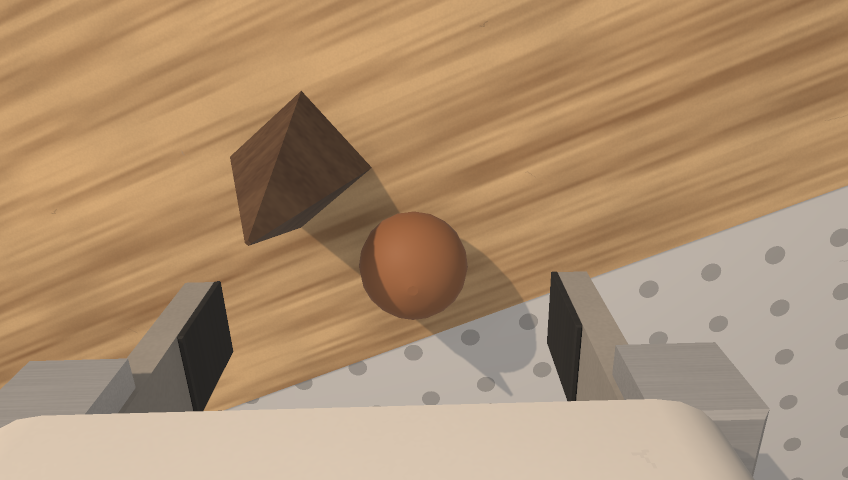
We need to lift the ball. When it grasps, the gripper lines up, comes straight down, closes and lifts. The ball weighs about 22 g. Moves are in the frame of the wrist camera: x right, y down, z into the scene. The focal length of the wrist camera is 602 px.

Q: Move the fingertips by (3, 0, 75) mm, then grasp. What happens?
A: It slips out of the fingers as they lift.

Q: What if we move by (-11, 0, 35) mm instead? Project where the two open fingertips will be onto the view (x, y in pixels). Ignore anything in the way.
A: (226, 302) and (485, 294)

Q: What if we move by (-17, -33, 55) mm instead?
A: (229, 197) and (461, 190)
